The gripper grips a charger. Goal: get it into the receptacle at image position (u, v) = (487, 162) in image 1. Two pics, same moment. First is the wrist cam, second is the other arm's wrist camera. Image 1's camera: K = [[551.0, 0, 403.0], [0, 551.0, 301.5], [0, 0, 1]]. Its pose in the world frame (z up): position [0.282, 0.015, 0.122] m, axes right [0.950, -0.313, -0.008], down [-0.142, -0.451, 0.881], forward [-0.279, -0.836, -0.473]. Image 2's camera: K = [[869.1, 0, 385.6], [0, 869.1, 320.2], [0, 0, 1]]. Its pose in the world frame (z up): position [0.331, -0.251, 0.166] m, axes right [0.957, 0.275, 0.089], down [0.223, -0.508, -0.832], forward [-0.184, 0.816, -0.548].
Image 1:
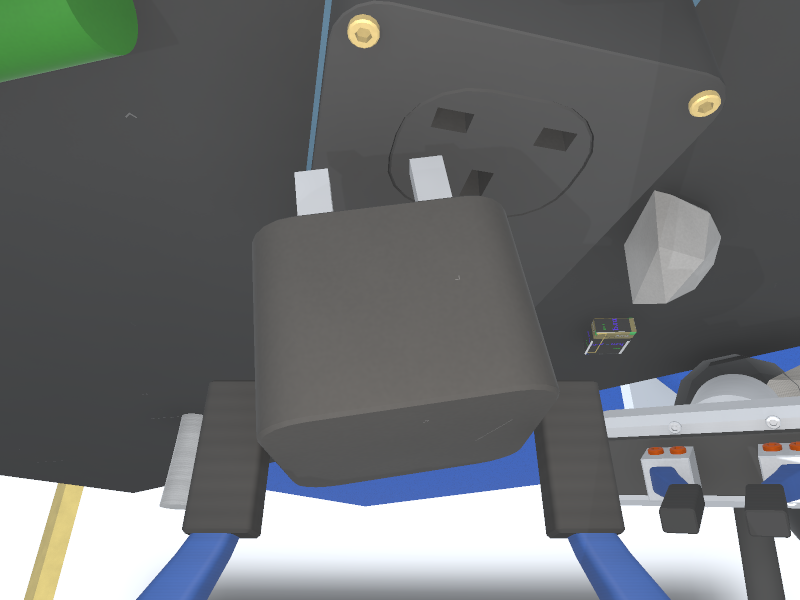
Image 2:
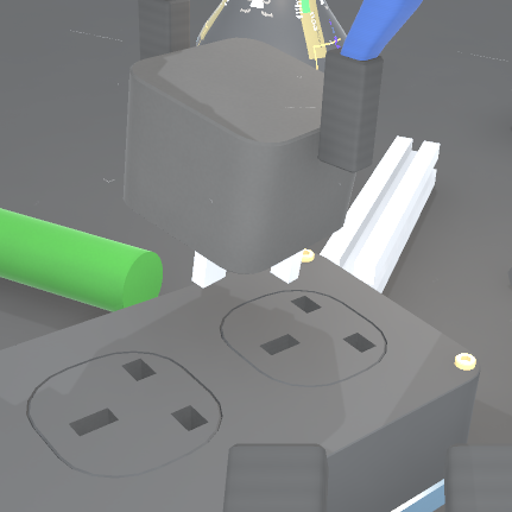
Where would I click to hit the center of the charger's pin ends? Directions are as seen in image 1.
(371, 200)
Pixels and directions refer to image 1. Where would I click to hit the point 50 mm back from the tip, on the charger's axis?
(408, 435)
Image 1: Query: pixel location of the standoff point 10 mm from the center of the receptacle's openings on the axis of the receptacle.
(490, 199)
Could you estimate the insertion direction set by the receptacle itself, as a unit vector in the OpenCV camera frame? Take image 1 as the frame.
[0.01, -0.88, 0.47]
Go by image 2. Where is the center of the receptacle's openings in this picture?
(303, 334)
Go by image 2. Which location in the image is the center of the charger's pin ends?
(228, 269)
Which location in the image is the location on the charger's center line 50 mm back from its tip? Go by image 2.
(254, 93)
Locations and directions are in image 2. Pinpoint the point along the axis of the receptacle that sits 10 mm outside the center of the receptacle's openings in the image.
(304, 301)
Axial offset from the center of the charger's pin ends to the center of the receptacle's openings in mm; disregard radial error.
9.8 mm
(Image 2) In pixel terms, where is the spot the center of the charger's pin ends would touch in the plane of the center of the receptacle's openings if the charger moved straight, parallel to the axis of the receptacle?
(229, 301)
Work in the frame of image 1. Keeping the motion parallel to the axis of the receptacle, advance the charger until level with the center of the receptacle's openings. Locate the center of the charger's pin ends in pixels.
(373, 164)
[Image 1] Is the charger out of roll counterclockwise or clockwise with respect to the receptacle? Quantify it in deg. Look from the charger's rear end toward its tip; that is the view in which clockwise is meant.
Counterclockwise, 13°
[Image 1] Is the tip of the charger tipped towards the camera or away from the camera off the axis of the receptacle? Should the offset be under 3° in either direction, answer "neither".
neither
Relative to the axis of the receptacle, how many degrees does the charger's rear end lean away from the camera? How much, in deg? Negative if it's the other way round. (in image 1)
0
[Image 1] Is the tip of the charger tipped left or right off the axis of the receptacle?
Left
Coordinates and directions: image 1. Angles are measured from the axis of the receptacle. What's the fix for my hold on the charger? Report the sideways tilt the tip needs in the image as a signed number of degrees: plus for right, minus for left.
9°
